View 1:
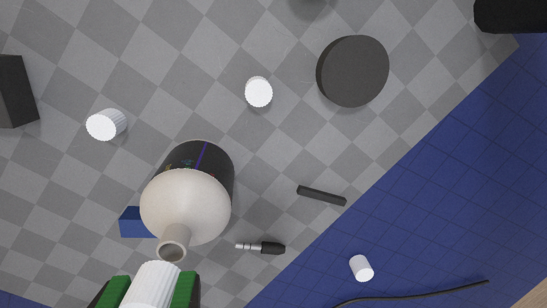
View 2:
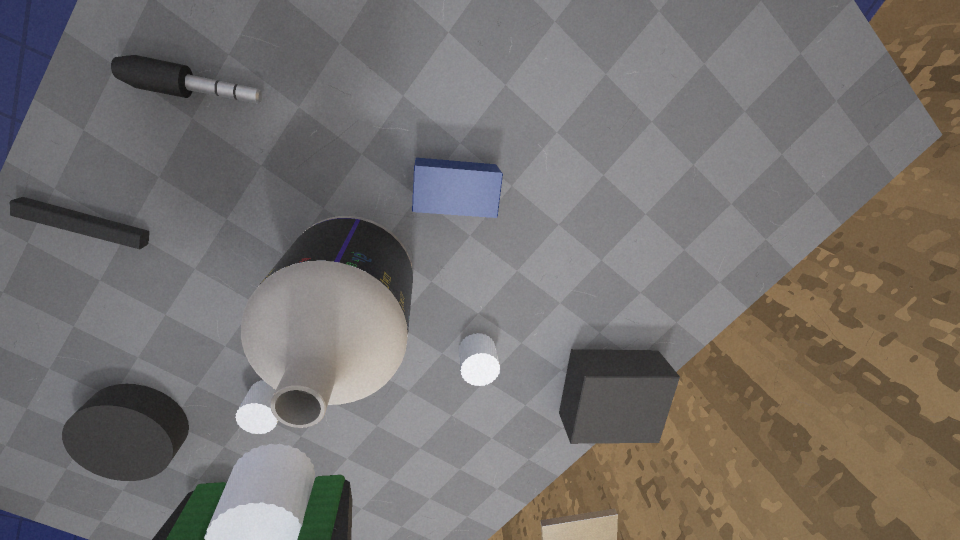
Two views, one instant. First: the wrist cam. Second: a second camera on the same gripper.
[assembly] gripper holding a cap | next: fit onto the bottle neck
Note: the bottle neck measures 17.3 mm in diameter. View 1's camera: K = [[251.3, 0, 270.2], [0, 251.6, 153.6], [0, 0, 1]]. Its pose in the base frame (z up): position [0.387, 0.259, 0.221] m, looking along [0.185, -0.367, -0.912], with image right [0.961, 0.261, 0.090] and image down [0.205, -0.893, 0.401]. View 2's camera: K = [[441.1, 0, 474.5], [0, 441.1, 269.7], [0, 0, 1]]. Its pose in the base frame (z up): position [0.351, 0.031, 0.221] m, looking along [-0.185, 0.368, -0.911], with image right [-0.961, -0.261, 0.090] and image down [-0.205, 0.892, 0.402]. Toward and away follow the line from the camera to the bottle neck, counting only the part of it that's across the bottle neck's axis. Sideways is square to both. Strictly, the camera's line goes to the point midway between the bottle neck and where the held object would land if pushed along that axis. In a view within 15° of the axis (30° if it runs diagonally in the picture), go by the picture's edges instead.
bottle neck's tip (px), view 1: (171, 252)
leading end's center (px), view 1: (161, 274)
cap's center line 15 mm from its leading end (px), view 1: (148, 304)
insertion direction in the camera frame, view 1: [-0.09, -0.40, 0.91]
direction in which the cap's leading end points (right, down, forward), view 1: [0.02, -0.49, 0.87]
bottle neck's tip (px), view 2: (298, 407)
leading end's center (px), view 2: (274, 476)
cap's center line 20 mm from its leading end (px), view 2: (255, 537)
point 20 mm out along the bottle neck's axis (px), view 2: (278, 456)
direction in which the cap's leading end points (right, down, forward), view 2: [-0.20, -0.31, 0.93]
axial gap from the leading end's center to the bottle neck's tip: 20.9 mm
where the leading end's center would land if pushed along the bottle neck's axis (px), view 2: (294, 423)
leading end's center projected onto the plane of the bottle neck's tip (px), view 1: (172, 244)
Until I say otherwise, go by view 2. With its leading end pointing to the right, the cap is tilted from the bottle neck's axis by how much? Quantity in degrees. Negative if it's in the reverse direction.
-4
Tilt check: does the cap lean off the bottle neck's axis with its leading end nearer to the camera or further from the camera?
further
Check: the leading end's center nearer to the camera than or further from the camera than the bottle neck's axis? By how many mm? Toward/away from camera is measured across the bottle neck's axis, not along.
further, 6.5 mm
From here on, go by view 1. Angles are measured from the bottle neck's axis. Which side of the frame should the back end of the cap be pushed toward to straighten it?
Right
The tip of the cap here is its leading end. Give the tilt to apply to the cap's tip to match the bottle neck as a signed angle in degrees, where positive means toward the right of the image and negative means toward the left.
-4°
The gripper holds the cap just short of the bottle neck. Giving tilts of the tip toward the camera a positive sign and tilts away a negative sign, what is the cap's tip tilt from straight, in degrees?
+8°
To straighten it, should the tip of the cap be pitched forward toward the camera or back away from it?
The tip should be pitched back away from the camera.
